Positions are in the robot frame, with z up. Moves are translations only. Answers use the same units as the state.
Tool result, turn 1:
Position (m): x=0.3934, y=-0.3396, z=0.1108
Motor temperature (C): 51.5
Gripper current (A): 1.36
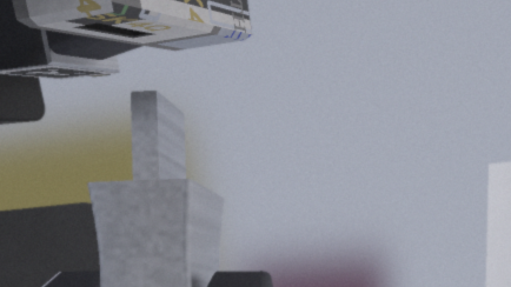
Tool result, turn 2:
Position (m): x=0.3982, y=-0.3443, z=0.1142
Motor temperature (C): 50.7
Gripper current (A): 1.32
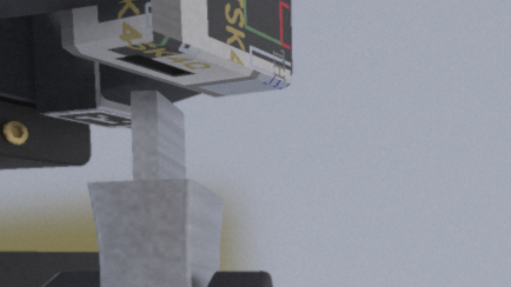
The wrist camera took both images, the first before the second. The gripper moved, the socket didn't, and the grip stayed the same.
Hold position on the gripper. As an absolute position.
x=0.3982, y=-0.3443, z=0.1142

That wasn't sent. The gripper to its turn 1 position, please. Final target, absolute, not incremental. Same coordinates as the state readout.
x=0.3934, y=-0.3396, z=0.1108

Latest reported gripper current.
1.32 A
